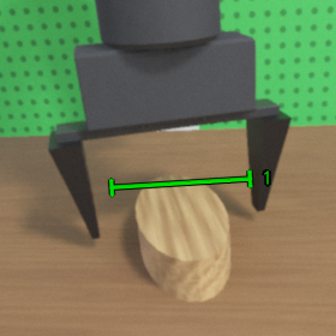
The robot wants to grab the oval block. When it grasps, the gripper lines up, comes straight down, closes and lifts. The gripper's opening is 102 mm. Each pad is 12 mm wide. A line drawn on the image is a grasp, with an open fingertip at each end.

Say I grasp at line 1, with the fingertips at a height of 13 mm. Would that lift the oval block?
No.
